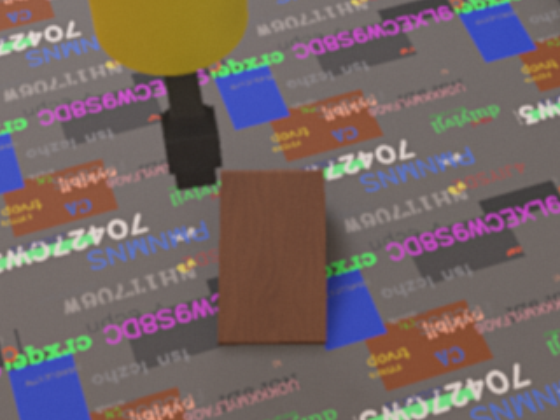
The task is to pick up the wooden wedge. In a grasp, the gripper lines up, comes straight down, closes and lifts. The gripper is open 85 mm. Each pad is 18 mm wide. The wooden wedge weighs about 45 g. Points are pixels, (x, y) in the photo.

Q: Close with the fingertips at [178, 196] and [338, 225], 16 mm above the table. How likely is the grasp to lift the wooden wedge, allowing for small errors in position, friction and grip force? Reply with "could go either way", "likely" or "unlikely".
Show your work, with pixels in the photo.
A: Way in: clear.
The fingers overlap it by 11 mm from their tips.
Width at the pads: 59 mm
Once gripped, the pads press on it about 15° from head-on.
Weight: about 45 g
Center of mass: [273, 241], 14 mm horizontally from the middle of where it's gripped
The pads can hold that.
Answer: likely
